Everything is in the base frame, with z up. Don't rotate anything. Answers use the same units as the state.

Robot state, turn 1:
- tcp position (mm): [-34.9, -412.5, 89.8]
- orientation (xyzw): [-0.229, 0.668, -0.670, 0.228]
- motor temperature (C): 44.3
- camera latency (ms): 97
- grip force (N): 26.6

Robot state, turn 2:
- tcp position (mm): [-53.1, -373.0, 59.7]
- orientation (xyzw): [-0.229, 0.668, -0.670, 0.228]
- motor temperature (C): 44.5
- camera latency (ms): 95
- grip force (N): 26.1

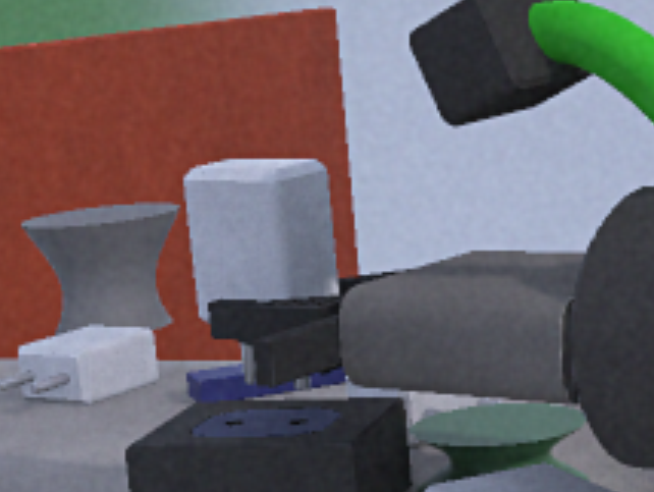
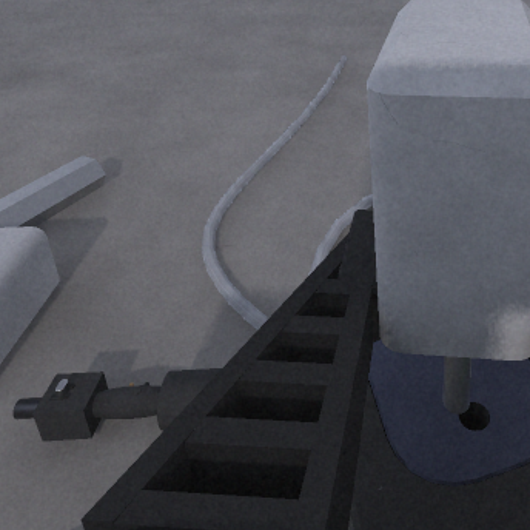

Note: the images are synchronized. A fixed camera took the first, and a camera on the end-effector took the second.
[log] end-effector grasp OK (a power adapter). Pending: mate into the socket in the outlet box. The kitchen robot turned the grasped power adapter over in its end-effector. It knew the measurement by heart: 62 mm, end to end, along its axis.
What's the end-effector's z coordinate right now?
59.7

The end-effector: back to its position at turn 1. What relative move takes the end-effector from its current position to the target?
[18.2, -39.5, 30.1]

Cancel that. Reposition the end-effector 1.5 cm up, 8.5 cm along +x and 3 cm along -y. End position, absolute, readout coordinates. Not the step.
[31.9, -403.0, 74.7]
